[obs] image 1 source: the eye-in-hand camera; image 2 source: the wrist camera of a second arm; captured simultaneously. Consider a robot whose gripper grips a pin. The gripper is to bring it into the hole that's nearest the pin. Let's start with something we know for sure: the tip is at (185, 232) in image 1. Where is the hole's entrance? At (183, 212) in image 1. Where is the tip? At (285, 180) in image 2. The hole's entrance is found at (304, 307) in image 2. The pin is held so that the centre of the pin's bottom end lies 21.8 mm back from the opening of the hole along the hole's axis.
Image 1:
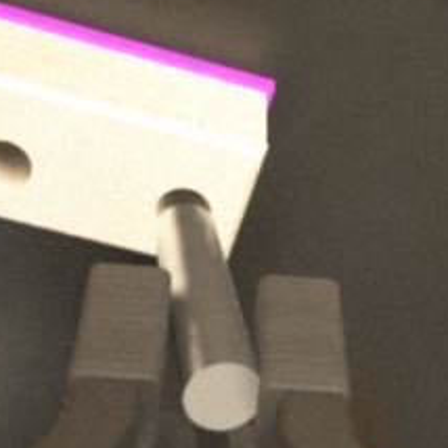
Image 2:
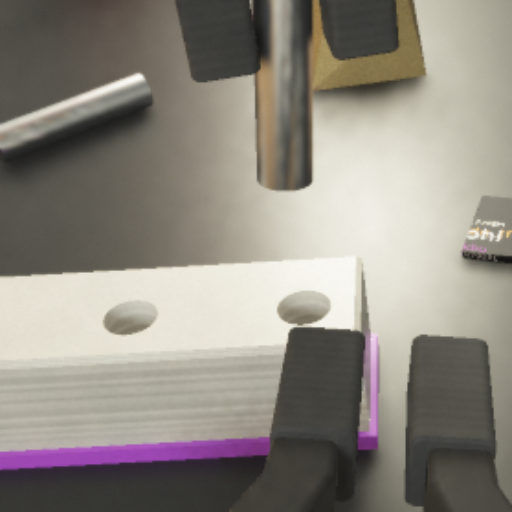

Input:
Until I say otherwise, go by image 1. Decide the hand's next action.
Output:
Swing the pin's back end 8° left and 8° to the far side, pivoting on its tip. Shift the pin 0.6 mm left and 10.1 mm to the far side. Then slide it straight in.
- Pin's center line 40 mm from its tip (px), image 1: (217, 369)
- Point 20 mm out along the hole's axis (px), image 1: (177, 276)
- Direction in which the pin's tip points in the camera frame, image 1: [-0.15, -0.49, 0.86]
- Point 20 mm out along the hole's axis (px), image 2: (289, 219)
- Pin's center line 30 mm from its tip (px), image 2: (283, 12)
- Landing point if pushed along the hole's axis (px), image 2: (300, 275)
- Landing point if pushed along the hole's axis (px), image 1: (191, 163)

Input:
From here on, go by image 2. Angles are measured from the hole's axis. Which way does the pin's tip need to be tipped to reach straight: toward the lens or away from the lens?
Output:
Away from the lens, by 8°.

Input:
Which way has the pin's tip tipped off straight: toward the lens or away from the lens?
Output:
Toward the lens, by 8°.
